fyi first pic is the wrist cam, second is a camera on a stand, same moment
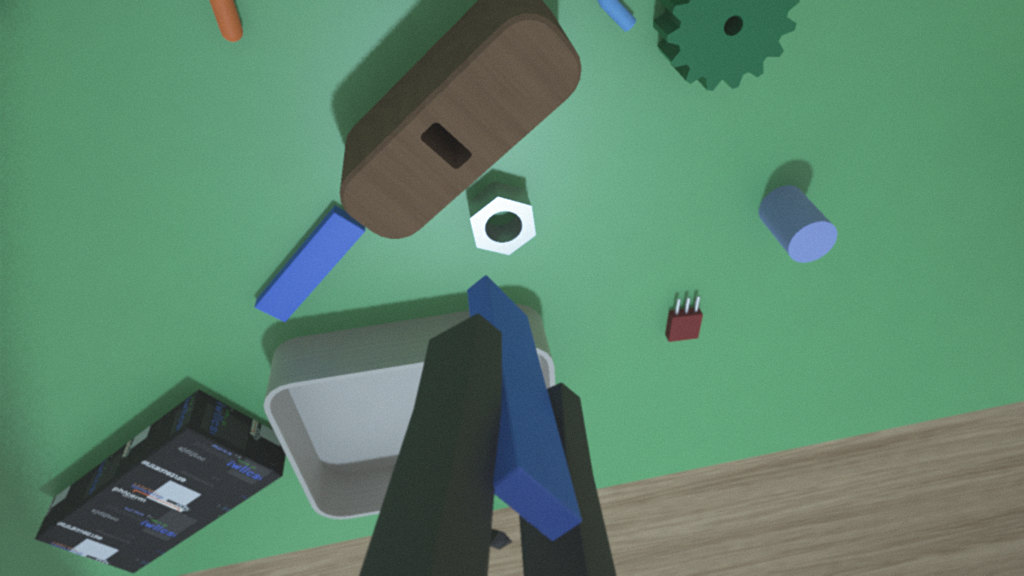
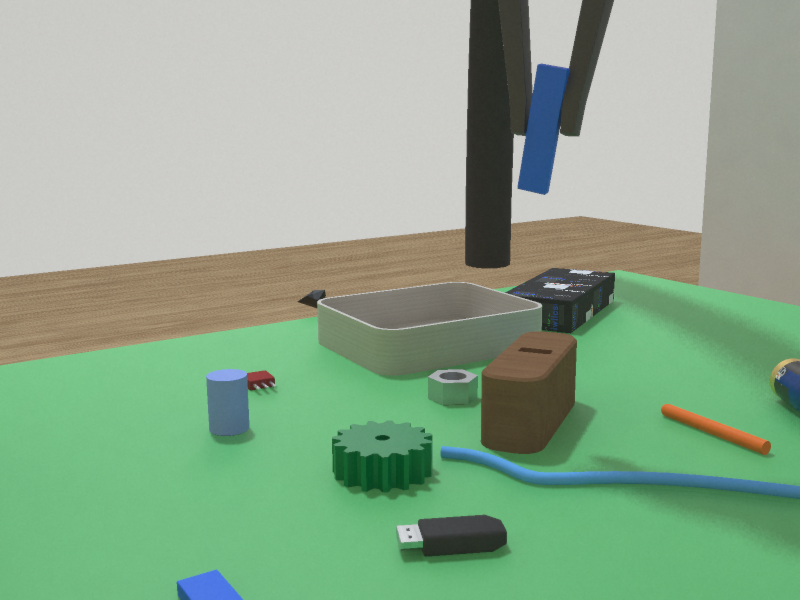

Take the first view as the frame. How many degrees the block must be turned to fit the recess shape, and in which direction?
3° counterclockwise

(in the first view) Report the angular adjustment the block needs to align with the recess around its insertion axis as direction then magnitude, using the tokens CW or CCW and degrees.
CCW 3

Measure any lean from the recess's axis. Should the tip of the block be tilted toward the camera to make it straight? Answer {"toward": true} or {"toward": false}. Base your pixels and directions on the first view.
{"toward": true}

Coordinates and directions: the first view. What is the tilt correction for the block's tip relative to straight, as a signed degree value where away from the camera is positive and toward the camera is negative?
-12°

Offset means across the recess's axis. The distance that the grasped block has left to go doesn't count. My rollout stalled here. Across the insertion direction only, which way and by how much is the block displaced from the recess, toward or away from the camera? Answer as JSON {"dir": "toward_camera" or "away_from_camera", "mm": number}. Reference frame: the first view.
{"dir": "toward_camera", "mm": 2.7}

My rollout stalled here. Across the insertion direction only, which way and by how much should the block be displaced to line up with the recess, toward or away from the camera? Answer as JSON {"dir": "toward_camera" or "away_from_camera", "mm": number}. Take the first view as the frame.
{"dir": "away_from_camera", "mm": 2.7}
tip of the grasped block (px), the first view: (497, 303)
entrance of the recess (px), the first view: (446, 146)
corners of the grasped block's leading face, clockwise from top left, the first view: (466, 289), (485, 273), (528, 316), (509, 331)
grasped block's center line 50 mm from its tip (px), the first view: (525, 447)
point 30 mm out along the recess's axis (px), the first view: (453, 192)
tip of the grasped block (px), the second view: (532, 190)
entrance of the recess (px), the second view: (535, 350)
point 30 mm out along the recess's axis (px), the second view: (536, 296)
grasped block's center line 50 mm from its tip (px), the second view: (549, 93)
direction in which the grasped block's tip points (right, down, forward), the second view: [-0.11, 0.92, 0.38]
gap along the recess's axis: 87.1 mm
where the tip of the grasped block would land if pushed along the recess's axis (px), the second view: (528, 353)
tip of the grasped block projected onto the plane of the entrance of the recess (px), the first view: (465, 135)
